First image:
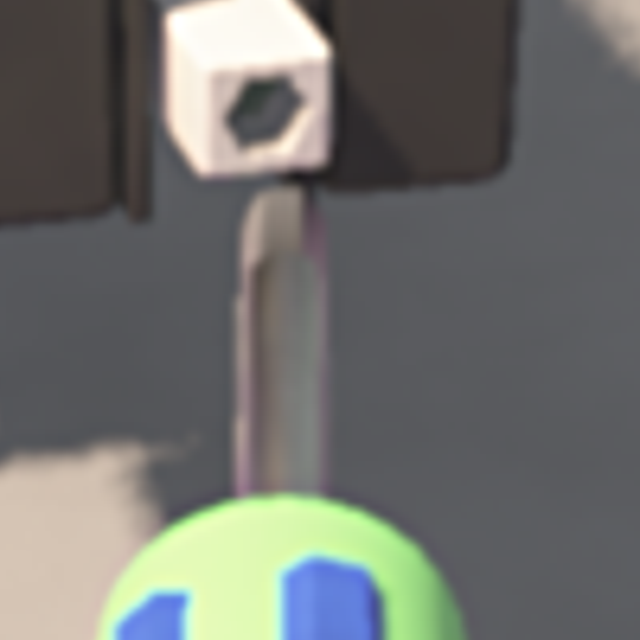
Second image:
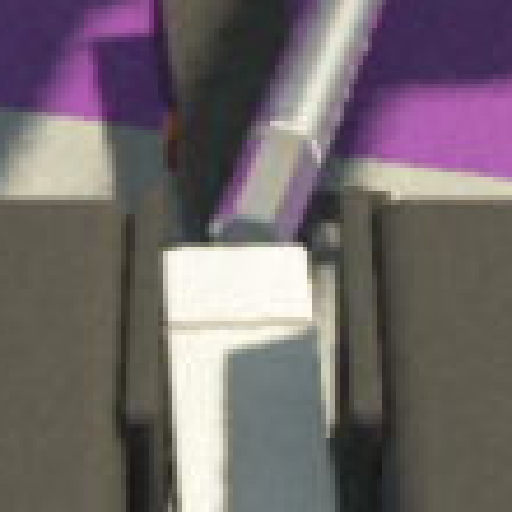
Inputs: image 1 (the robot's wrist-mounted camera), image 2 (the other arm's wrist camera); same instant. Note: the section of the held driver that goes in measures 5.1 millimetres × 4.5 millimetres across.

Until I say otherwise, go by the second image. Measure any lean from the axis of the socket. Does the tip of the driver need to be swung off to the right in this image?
Yes.
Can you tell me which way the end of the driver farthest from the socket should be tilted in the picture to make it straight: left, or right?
Left
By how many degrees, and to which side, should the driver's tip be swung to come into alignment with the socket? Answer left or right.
17 degrees, right
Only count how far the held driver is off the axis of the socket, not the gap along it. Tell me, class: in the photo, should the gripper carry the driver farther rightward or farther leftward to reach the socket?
It should carry it farther leftward.
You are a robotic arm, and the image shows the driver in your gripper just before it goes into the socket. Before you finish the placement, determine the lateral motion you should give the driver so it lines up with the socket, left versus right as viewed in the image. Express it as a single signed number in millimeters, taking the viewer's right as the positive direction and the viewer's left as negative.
-1 mm
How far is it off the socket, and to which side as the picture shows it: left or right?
1 mm to the right
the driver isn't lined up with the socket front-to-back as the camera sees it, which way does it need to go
forward, toward the camera
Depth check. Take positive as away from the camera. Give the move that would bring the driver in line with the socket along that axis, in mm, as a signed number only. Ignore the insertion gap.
-3
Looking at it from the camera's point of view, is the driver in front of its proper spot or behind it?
behind
